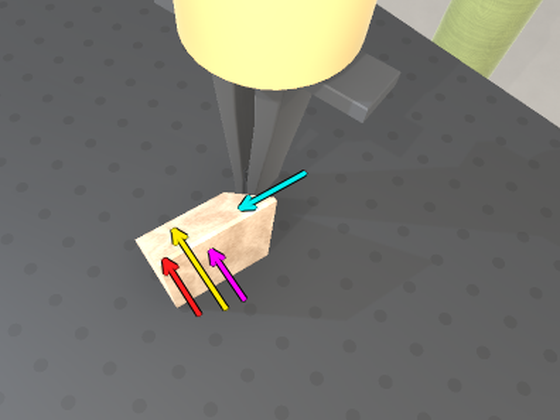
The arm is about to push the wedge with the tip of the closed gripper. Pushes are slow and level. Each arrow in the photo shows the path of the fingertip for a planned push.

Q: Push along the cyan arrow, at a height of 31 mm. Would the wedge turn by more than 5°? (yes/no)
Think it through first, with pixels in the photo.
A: The push goes from [304, 173] to [241, 207].
In the photo, it goes mostly left.
The center of mass is at [205, 242]. Projected to the push's height, it's at [203, 227].
The push's line passes through the center of mass.
Pushing left, through the center of mass, slides it with almost no turn.
Answer: no
